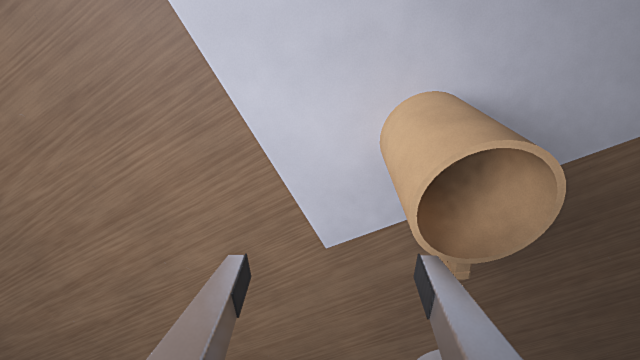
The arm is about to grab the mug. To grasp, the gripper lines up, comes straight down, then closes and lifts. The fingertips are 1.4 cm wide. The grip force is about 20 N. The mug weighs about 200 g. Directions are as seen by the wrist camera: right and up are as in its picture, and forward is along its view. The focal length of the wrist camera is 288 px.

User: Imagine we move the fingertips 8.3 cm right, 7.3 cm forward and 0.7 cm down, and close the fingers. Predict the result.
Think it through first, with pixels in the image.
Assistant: Open fingertips: (397, 243) and (502, 243)
Their height above the table: 5.5 cm
Way in: clear.
The fingers overlap it by 2.6 cm from their tips.
Width at the pads: 1.3 cm
Once gripped, the pads press on it head-on.
Weight: about 200 g
Center of mass: (444, 170), 4.9 cm horizontally from the middle of where it's gripped
The pads can hold that.
Answer: It's held firmly, and lifts cleanly.

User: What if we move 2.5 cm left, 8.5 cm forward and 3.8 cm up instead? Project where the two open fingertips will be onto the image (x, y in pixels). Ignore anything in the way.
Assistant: (244, 177) and (341, 176)

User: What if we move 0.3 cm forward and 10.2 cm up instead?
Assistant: (251, 29) and (412, 25)
